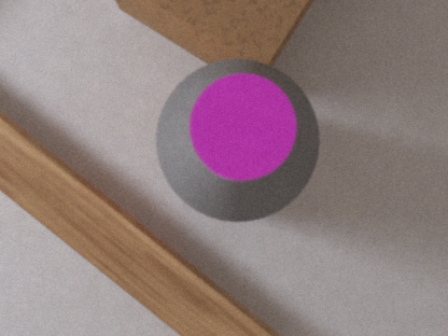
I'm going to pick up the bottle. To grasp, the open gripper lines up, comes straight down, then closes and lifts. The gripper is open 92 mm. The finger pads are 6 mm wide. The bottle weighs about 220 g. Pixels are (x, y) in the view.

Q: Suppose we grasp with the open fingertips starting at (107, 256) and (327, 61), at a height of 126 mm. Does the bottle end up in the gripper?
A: Yes
